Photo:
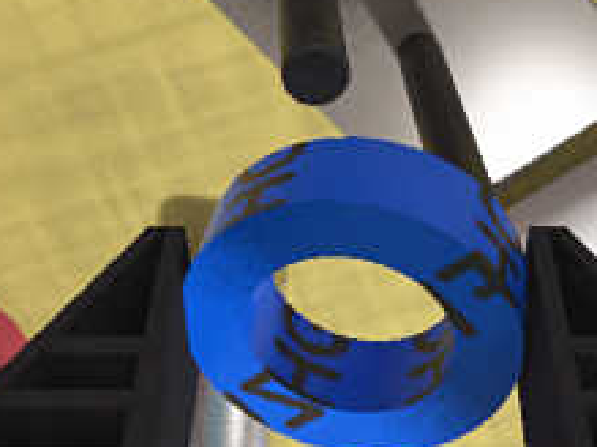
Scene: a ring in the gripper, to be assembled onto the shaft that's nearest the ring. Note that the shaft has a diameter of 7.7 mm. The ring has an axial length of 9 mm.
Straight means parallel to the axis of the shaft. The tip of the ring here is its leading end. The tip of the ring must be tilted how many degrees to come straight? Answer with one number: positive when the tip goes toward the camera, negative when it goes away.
-6°
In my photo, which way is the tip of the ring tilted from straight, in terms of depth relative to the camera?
Toward the camera
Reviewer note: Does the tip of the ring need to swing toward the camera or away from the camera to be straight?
The tip needs to swing 6° away from the camera.
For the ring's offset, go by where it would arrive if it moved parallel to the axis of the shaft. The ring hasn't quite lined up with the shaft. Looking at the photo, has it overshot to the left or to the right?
It has overshot to the right.
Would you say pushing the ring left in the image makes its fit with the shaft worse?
No
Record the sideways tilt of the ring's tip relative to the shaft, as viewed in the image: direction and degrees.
Right, 14°
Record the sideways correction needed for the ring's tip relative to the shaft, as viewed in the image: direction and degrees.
Left, 14°
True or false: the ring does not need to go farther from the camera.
True
